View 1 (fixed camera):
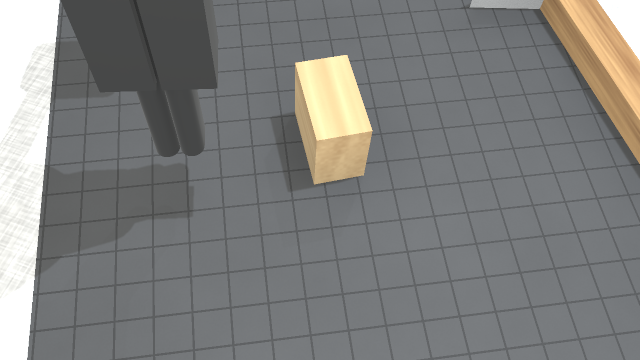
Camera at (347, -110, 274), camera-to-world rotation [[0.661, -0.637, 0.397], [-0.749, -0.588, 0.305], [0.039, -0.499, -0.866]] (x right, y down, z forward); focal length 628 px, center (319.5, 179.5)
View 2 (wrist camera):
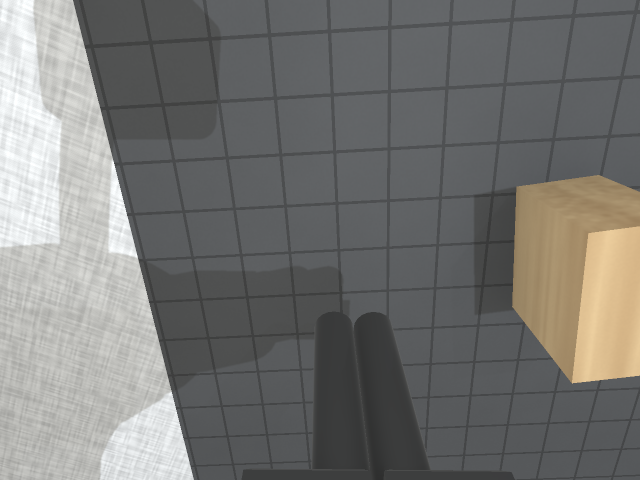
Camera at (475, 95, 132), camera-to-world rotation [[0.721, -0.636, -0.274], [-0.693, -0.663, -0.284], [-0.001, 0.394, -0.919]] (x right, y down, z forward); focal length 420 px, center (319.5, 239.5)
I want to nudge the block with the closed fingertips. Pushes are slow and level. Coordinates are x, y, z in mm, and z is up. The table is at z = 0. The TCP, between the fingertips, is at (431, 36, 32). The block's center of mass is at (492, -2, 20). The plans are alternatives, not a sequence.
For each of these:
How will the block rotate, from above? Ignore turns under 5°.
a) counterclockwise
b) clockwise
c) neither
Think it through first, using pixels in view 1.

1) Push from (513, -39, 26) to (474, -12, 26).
Center of mass: (330, 120)
Path: (417, 130) to (321, 147)
Looking along the push, its line passes 18 mm left of the center of mass.
Pushing on the left turns it clockwise.
Answer: b

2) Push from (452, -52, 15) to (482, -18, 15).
Center of mass: (330, 120)
Path: (355, 241) to (341, 158)
Looking along the push, its line passes 3 mm right of the center of mass.
That leaves almost no lever to turn it.
Answer: c
